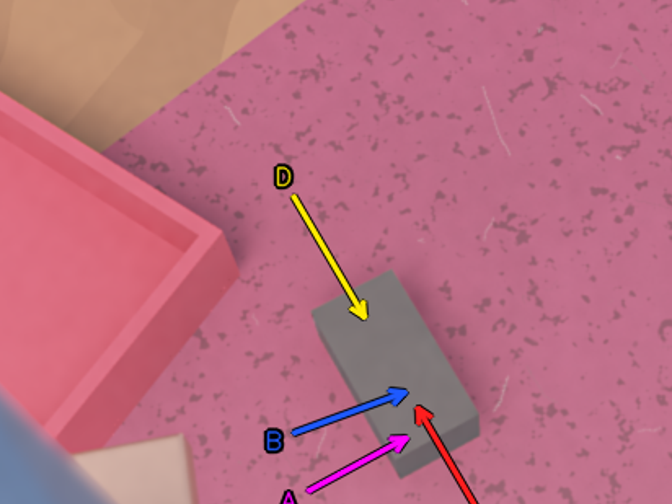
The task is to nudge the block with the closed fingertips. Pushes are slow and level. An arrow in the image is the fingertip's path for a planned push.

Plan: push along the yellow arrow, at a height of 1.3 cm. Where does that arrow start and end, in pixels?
From (293, 196) to (364, 316)

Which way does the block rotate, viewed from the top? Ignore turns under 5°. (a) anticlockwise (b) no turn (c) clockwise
b
